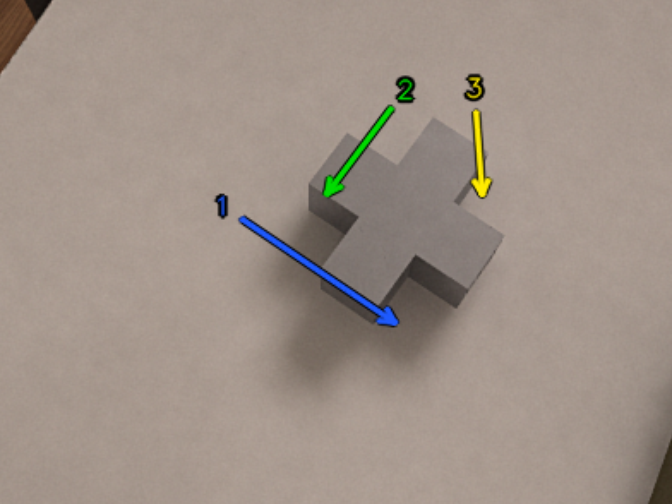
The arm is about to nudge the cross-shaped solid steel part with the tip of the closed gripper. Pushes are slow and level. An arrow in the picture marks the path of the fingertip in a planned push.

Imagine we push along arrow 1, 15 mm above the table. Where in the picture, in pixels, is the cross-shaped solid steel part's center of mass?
[402, 222]

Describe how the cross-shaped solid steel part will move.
It slides, and turns counterclockwise by about 45° (seen from above).
